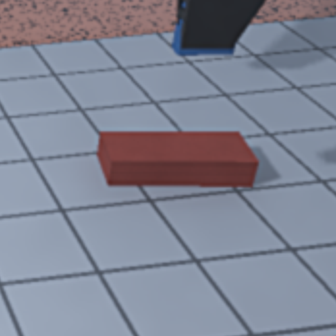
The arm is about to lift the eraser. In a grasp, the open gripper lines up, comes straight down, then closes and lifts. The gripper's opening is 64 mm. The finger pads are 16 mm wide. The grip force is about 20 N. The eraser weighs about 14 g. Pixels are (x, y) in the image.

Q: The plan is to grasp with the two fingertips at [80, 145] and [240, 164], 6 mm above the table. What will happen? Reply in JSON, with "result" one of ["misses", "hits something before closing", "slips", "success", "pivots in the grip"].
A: {"result": "hits something before closing"}
